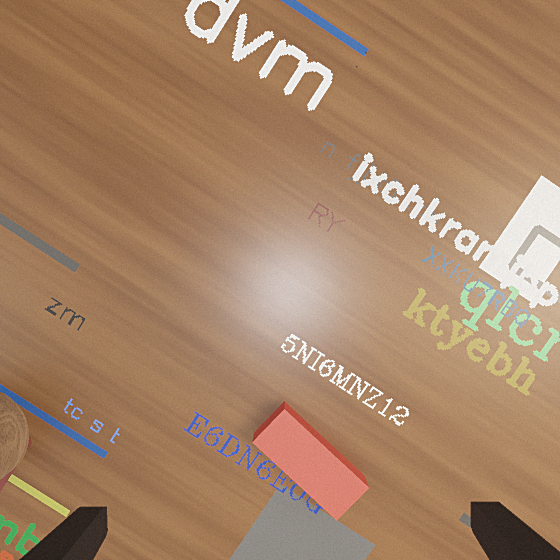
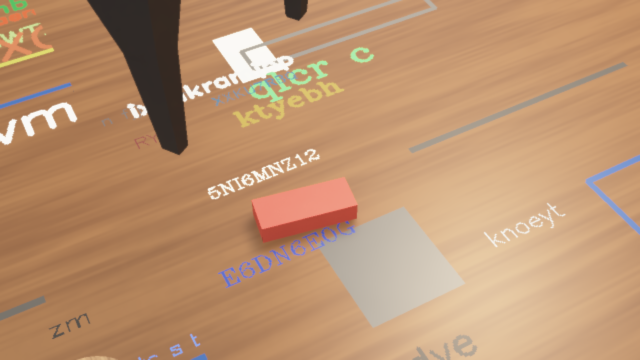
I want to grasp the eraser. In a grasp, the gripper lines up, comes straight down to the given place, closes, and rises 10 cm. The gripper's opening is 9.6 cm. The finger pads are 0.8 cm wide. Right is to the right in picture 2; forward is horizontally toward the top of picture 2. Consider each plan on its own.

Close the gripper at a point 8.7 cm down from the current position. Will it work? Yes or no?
No

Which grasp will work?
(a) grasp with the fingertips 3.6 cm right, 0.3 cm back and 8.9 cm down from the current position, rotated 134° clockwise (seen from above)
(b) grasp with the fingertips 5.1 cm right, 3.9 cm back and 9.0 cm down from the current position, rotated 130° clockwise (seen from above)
(a)

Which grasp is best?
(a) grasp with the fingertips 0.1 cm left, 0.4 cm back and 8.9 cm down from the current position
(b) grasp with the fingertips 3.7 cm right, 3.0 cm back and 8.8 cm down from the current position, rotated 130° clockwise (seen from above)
(b)

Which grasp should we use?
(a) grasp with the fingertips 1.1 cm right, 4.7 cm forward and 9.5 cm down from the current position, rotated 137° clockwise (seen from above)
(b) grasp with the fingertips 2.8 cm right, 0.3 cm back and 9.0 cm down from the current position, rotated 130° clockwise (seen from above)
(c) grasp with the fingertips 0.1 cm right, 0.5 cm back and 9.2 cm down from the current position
(b)

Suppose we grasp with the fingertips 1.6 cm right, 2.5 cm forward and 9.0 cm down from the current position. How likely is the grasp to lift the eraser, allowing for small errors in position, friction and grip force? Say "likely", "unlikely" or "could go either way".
unlikely

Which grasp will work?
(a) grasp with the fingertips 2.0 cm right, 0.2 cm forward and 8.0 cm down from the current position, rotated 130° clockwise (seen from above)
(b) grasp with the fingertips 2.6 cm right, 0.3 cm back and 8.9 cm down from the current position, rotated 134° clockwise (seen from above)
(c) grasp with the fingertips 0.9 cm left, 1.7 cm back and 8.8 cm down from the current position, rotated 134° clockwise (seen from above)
(b)

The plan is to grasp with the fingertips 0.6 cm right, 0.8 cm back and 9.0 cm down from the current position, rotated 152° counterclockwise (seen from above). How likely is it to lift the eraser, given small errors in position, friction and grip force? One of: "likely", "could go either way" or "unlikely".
could go either way
